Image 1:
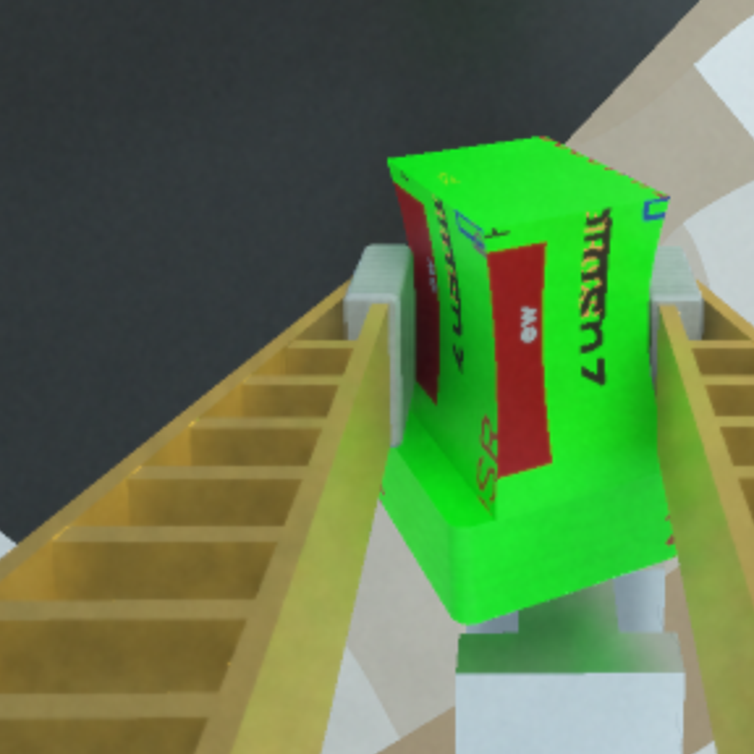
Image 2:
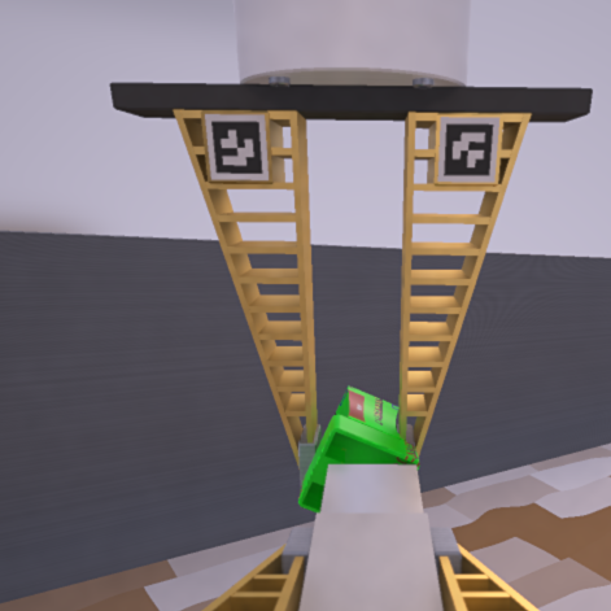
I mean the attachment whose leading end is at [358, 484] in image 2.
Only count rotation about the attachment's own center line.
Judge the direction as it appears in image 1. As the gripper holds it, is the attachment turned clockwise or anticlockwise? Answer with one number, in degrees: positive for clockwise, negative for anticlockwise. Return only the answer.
-24.5
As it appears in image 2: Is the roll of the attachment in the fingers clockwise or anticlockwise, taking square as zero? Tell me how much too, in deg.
24.5 deg clockwise
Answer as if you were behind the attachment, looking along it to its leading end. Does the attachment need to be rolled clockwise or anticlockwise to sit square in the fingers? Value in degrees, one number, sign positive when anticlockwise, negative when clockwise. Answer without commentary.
-24.5
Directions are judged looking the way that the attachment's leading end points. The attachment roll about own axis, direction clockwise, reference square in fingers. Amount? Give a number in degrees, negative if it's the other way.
-24.5
